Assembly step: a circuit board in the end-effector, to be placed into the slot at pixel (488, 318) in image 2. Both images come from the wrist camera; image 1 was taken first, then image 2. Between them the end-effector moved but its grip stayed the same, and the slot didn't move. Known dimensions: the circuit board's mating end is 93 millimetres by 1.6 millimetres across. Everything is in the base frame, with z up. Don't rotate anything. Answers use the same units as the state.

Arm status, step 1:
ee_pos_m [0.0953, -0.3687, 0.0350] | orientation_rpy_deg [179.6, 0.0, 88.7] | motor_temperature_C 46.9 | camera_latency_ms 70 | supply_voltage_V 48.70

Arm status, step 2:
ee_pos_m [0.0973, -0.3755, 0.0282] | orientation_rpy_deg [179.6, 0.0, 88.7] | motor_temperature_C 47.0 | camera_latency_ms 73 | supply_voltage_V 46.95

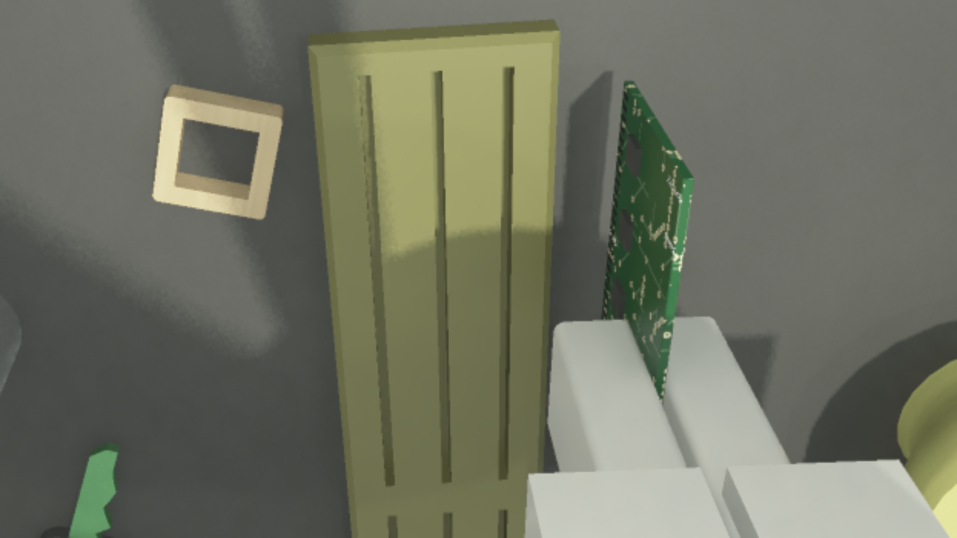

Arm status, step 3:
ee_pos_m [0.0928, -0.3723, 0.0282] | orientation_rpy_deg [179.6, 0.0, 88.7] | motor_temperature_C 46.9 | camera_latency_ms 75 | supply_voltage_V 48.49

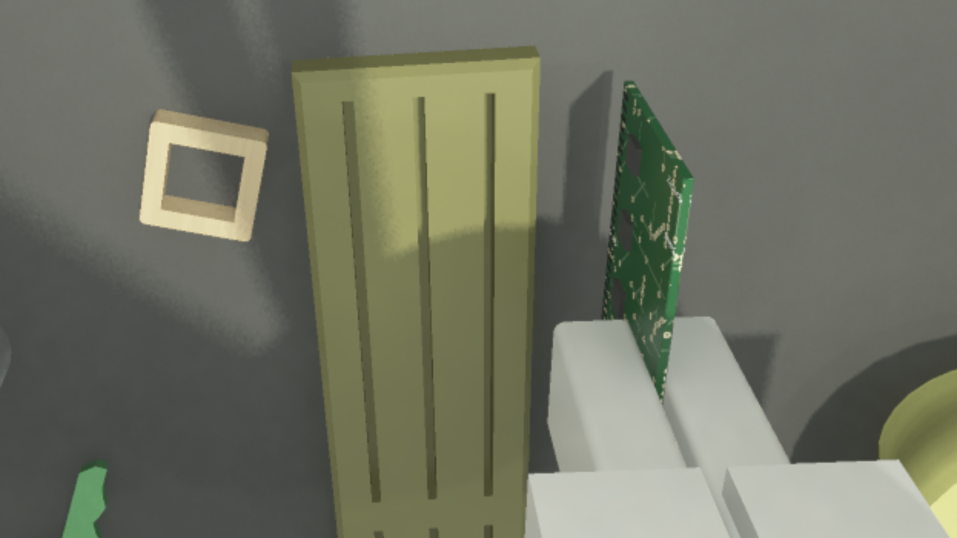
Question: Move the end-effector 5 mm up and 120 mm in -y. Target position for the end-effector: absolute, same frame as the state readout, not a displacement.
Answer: [0.0928, -0.4923, 0.0332]
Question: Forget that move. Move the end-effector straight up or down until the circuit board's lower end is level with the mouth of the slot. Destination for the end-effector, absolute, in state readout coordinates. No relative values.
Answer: [0.0928, -0.3723, 0.0270]
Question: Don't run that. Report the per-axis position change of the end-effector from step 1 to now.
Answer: [-0.0025, -0.0036, -0.0068]
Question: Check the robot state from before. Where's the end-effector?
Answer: [0.0928, -0.3723, 0.0282]
